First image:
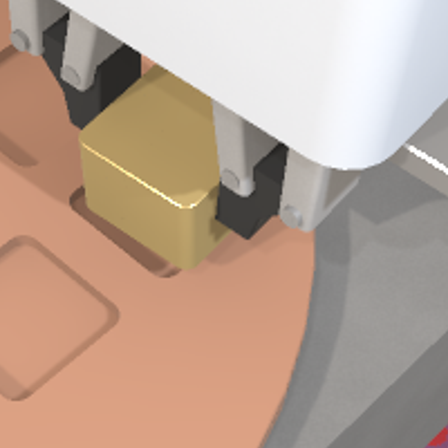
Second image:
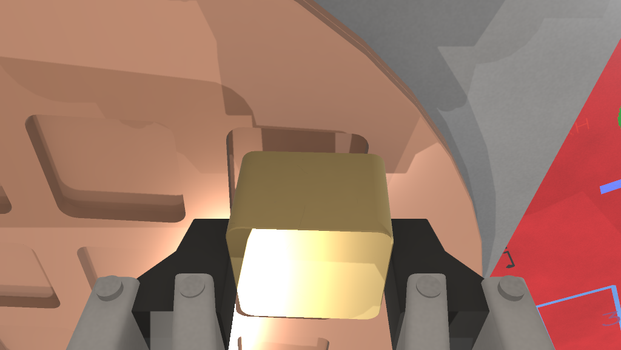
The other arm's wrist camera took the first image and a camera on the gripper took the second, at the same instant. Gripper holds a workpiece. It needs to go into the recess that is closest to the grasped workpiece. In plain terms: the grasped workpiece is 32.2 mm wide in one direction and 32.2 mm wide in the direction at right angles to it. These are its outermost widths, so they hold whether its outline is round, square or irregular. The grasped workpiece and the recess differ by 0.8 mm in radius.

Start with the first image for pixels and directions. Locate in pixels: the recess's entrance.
(163, 201)
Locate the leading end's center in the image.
(178, 195)
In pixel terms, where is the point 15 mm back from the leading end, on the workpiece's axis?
(177, 151)
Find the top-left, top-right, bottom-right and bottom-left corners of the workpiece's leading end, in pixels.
(80, 203), (169, 121), (276, 186), (188, 275)
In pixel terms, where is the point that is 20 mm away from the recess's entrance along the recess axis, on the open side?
(165, 143)
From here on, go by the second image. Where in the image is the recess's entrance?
(295, 184)
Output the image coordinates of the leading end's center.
(312, 201)
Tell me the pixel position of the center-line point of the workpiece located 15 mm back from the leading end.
(310, 251)
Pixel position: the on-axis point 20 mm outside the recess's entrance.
(292, 245)
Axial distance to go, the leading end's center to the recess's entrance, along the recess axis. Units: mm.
6 mm
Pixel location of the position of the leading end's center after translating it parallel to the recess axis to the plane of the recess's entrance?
(312, 184)
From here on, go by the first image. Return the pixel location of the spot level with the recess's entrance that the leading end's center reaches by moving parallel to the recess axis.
(177, 211)
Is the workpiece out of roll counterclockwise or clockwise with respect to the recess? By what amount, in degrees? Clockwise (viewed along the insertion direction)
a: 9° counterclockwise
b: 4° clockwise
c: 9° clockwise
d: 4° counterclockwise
d
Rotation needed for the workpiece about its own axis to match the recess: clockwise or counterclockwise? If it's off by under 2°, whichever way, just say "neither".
Clockwise
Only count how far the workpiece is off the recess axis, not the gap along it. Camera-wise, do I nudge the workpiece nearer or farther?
farther
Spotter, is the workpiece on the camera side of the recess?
Yes
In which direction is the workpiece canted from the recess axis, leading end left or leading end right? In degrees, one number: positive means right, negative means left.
3
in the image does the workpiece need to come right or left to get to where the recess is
left
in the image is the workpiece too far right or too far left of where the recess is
too far right
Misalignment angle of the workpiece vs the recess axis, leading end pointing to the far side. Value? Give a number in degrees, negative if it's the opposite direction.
0
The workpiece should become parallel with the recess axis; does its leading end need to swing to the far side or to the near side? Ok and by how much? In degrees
0°
